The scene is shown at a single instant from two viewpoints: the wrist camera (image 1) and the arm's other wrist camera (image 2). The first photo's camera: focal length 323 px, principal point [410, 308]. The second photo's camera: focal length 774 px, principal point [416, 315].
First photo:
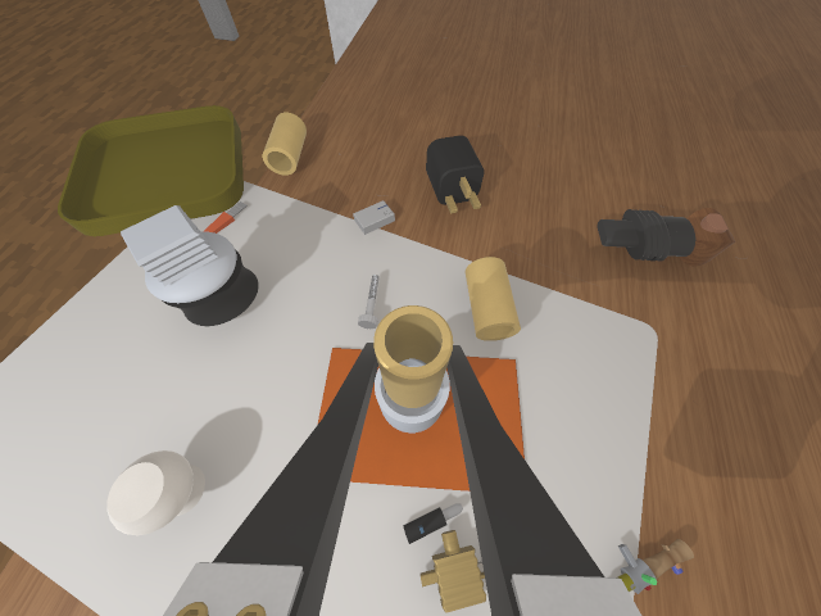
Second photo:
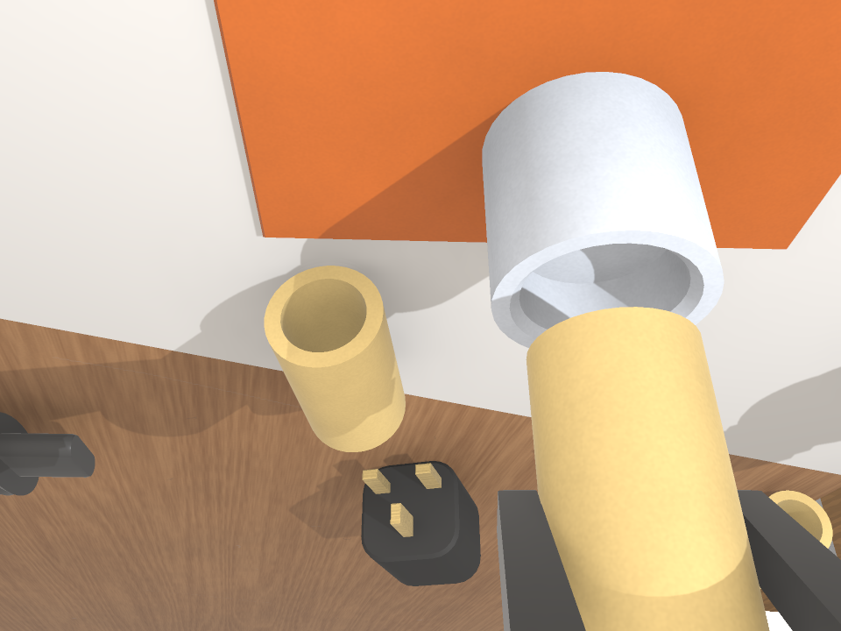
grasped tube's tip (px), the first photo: [412, 378]
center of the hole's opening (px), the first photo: [412, 383]
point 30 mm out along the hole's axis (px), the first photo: [412, 367]
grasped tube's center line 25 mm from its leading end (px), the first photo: [412, 363]
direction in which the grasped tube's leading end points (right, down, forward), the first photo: [0.00, 0.47, 0.88]
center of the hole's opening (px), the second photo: [604, 301]
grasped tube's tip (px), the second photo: [612, 353]
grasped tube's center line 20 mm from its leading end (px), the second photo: [628, 457]
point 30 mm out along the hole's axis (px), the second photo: [627, 449]
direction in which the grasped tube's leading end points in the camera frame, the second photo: [0.00, -0.84, 0.54]
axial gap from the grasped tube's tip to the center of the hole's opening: 11.5 mm
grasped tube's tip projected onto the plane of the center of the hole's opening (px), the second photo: [604, 301]
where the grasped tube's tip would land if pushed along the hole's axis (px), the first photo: [412, 384]

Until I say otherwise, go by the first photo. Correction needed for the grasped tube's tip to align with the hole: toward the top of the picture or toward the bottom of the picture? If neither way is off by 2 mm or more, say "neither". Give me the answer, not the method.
neither
